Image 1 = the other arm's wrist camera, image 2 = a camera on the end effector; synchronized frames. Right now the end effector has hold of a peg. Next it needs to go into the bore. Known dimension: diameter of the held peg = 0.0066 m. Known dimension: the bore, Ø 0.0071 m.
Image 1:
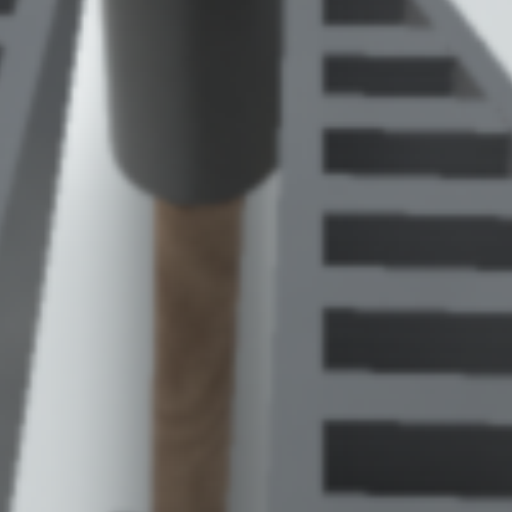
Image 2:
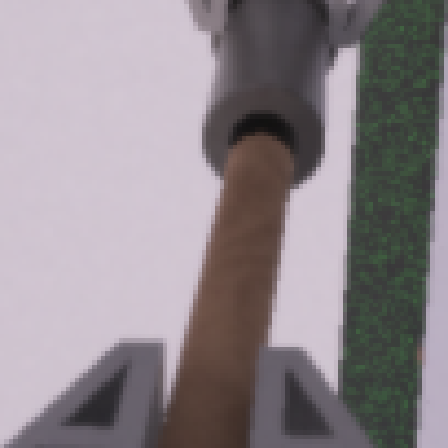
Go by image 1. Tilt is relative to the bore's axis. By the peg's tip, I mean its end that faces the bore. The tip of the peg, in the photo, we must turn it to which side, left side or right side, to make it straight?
left

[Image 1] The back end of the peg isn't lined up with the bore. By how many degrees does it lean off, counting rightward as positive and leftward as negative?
-2°

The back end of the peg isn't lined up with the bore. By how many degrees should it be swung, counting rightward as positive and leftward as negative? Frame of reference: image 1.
+2°

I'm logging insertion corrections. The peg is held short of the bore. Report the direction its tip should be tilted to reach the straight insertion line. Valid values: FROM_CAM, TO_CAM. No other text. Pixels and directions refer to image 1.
TO_CAM

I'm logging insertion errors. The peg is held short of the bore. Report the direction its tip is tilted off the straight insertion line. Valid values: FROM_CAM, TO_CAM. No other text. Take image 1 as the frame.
FROM_CAM

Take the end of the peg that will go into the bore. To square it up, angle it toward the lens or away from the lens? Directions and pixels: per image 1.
Toward the lens
